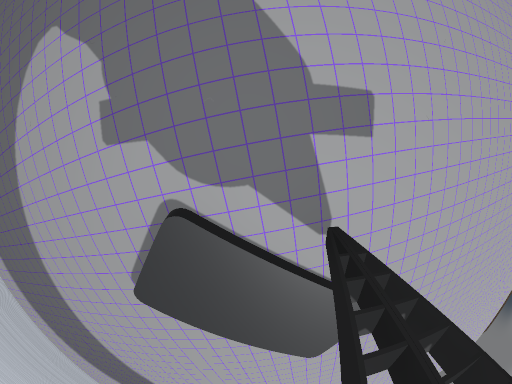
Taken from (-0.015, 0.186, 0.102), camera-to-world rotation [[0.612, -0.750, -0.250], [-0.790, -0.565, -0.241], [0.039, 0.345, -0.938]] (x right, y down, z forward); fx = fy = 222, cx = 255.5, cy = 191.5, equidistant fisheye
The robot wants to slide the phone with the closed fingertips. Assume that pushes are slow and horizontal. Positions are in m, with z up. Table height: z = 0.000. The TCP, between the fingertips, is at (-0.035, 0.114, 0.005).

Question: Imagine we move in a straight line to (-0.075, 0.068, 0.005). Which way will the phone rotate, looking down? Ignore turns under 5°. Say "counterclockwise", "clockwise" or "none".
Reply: clockwise

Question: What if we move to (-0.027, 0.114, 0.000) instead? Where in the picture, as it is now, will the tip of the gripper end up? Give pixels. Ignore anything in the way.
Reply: (338, 219)

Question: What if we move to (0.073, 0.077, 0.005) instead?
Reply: (465, 134)
